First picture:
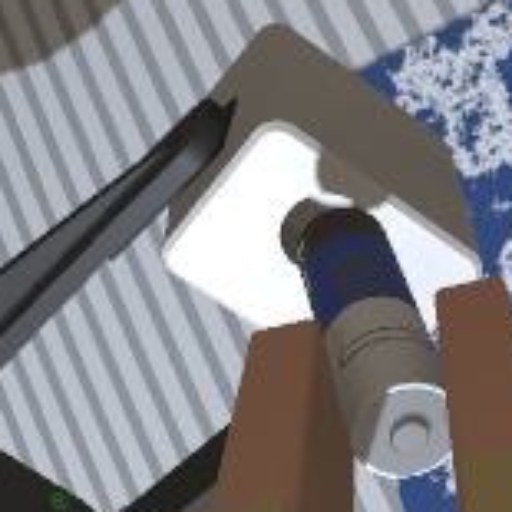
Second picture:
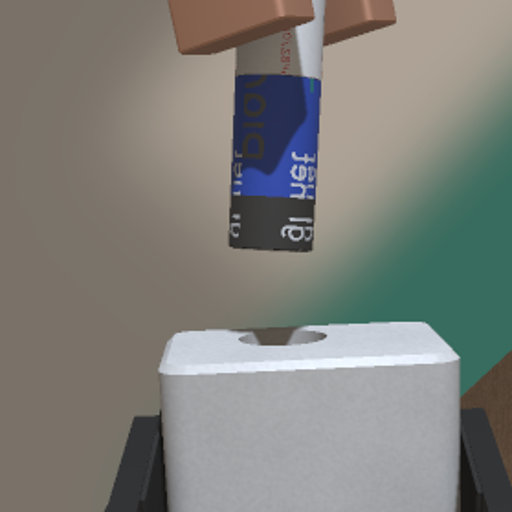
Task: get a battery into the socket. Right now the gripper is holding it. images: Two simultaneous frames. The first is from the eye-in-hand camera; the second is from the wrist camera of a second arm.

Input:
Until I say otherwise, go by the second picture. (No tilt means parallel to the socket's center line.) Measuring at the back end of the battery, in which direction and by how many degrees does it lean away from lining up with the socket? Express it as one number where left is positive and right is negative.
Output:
-5°
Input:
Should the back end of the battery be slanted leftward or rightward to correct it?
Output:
It should be slanted leftward.
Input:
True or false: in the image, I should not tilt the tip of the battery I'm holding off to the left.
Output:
True
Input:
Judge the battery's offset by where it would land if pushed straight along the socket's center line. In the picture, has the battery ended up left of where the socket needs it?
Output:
Yes
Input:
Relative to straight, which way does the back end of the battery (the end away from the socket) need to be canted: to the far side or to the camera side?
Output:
Camera side
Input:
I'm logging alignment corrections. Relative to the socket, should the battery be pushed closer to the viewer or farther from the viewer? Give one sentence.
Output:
It should be pushed closer to the viewer.
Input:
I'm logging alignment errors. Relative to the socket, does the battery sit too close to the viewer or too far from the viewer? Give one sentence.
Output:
It sits too far from the viewer.
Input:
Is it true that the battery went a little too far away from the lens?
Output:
Yes
